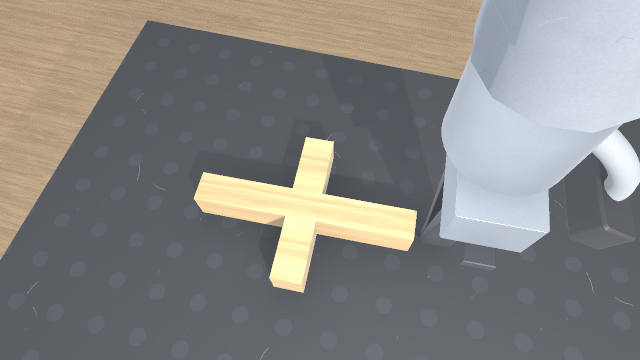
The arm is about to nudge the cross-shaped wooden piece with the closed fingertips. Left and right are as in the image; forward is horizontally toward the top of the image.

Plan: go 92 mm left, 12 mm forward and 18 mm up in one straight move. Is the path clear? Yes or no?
No
